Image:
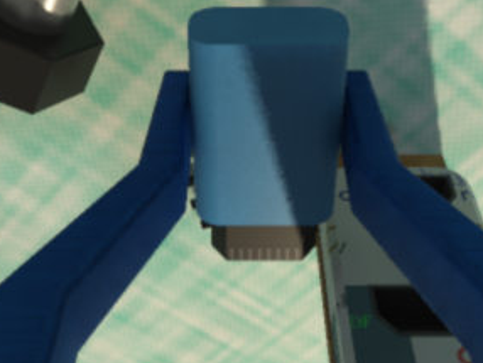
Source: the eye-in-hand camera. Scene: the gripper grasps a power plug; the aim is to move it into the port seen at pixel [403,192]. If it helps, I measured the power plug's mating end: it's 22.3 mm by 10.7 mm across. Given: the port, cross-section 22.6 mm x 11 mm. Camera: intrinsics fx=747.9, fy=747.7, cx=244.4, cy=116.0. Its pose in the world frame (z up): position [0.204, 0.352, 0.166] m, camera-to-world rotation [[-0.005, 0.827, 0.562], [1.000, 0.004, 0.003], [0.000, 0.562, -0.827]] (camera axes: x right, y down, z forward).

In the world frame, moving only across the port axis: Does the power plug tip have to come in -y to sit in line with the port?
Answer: no

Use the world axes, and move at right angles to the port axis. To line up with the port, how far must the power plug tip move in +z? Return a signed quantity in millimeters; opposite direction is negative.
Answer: -17.4

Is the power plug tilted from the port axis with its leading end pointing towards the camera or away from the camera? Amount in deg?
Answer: 1° away

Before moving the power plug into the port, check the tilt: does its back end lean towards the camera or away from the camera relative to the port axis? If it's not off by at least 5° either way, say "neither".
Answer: neither

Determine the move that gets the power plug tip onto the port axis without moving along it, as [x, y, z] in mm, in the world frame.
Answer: [-0.2, 33.1, -17.4]

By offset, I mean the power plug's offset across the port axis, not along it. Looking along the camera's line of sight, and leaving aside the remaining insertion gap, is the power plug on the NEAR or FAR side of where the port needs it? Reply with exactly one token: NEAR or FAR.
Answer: NEAR

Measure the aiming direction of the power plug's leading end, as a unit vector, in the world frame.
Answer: [1.00, 0.00, -0.01]
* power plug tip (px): (263,243)
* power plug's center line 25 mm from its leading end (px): (265,151)
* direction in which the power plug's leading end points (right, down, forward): [0.00, 0.82, 0.57]
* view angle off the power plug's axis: 45°

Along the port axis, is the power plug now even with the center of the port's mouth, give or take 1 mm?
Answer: yes
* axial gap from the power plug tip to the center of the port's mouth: 0.2 mm
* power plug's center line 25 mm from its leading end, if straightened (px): (265,150)
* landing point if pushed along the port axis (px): (263,244)
